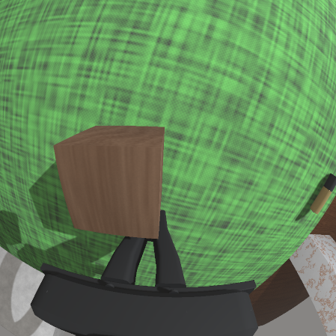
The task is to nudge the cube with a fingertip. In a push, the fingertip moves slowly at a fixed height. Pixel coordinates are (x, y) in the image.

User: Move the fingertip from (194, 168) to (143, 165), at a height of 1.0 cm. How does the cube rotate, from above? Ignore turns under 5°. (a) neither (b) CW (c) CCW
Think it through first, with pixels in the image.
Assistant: In the image, it goes mostly left.
The center of mass is at (119, 174). Projected to the push's height, it's at (126, 164).
The push's line passes through the center of mass.
Pushing left, through the center of mass, slides it with almost no turn.
Answer: a
